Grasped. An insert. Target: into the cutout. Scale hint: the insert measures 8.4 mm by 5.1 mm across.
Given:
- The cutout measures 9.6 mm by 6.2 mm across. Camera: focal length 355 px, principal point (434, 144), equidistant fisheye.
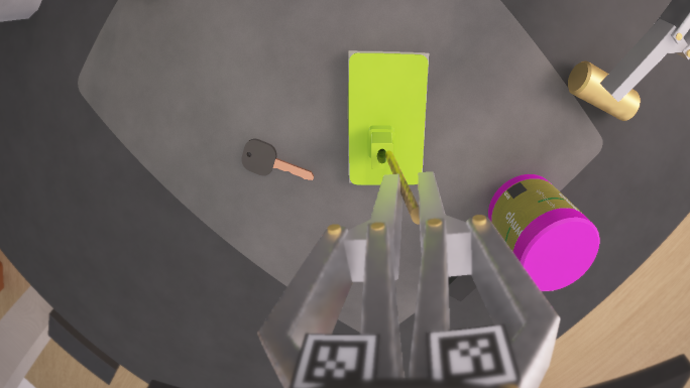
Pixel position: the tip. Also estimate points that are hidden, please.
(390, 156)

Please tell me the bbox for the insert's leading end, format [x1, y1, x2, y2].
[385, 150, 394, 163]

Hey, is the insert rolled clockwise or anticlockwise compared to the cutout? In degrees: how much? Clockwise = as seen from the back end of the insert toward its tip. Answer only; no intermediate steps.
anticlockwise, 20°

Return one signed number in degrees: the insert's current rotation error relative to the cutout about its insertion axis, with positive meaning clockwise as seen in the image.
-20

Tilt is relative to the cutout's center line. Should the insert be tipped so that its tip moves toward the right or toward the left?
Its tip should move toward the right.

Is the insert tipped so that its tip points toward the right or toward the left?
Its tip points toward the left.

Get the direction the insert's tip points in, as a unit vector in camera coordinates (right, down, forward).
[-0.28, -0.34, 0.90]

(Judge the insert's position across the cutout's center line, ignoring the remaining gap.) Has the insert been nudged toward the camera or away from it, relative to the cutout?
Toward it

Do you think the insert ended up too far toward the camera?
Yes

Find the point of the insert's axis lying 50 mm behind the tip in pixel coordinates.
(407, 196)

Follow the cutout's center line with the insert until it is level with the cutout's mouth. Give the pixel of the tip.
(389, 154)

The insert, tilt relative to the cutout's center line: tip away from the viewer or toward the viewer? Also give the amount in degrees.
toward, 2°

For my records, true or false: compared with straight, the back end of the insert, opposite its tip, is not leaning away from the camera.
False

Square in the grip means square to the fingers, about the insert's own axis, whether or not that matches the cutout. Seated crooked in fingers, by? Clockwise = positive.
-13°

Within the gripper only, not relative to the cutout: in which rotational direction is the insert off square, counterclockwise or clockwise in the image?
Counterclockwise

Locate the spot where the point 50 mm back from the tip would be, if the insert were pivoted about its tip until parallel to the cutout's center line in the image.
(394, 194)

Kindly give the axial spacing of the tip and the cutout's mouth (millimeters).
5.0 mm

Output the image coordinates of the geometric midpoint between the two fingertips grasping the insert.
(410, 190)

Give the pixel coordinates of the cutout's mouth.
(382, 156)

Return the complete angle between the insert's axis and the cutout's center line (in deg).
7°
